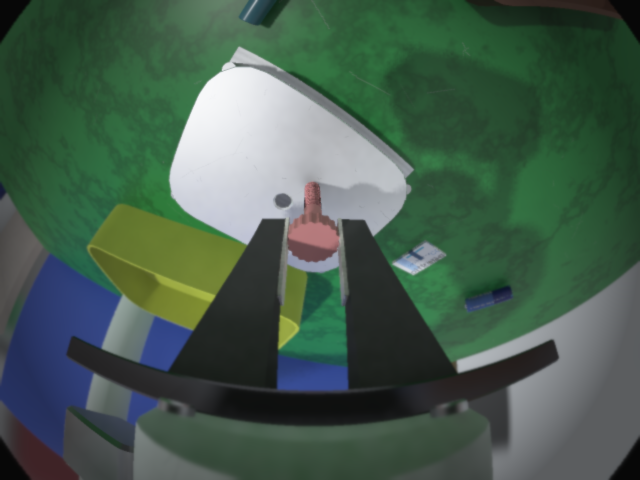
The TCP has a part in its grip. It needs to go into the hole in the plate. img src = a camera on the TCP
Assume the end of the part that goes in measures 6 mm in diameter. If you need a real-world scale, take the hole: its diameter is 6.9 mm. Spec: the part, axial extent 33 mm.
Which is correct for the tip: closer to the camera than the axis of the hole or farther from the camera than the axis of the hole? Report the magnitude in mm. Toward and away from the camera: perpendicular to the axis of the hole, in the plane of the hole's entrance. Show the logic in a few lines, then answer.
Tip at (312, 188), hole at (282, 201)
Gap along the axis ≈ 0.2 mm
Pushed straight in, it lands at (312, 187)
Its miss has a component of 17.7 px closer to the camera
Scale that way ≈ 2.18 px/mm
Offset = 17.7 / 2.18 = 8.1 mm
=> Closer, 8.1 mm
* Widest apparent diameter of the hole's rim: 17 px
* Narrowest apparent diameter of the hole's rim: 14 px
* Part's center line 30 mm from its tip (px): (313, 236)
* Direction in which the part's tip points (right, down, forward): [-0.03, -0.63, 0.77]
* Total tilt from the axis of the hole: 2°
